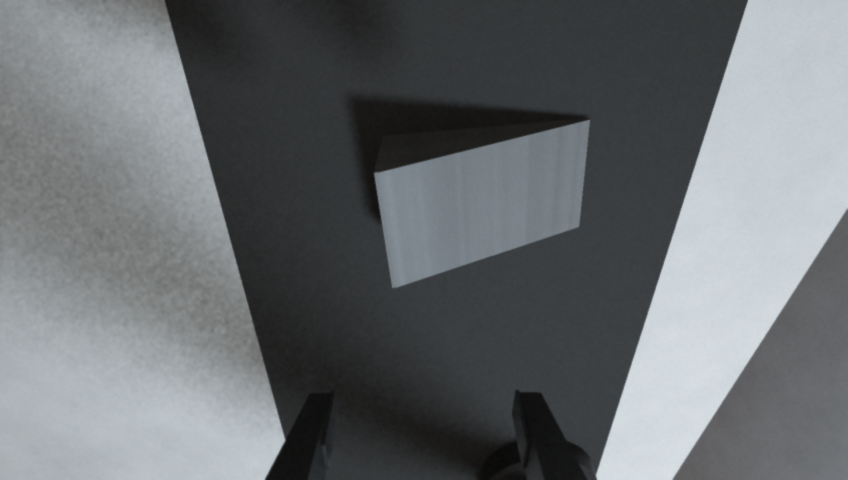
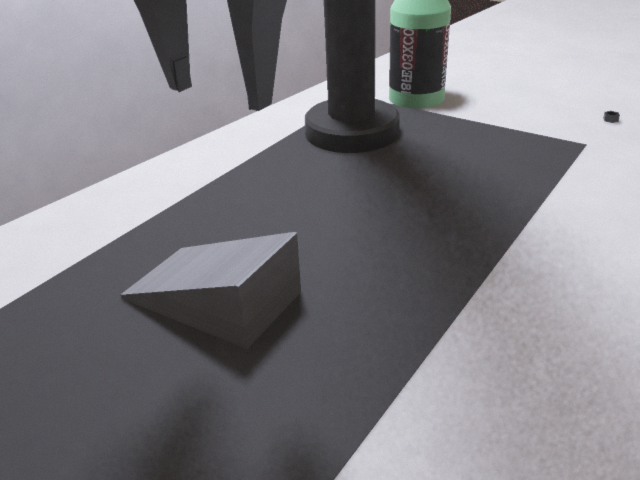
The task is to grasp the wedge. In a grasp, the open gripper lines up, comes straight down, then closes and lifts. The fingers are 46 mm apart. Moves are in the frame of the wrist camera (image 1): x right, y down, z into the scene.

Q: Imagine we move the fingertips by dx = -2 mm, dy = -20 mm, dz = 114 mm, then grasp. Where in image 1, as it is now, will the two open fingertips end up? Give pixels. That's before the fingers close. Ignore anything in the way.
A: (376, 284) and (466, 284)

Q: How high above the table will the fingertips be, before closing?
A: 31 mm

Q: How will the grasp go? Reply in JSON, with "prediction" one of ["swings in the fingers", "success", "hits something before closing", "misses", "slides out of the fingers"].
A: {"prediction": "misses"}
